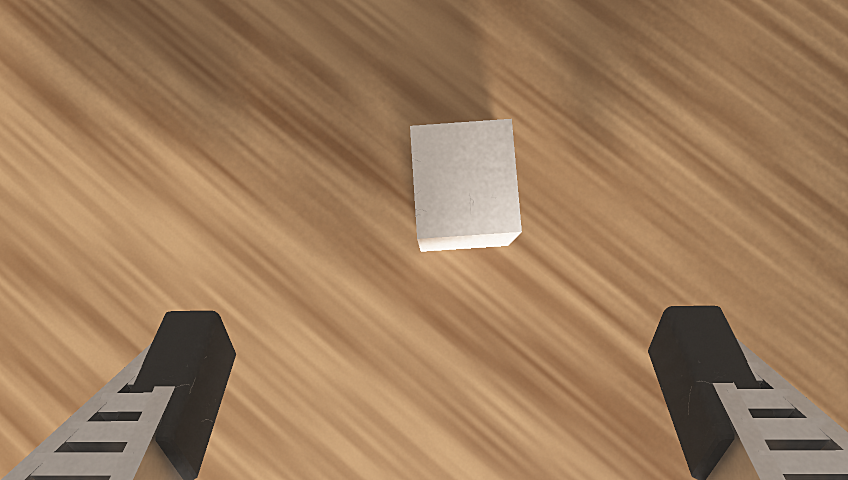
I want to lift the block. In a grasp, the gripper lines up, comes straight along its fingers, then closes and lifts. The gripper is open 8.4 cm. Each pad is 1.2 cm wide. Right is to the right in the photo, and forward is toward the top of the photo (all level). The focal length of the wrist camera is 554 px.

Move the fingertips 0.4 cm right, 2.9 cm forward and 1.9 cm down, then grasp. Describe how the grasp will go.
It's held firmly, and lifts cleanly.
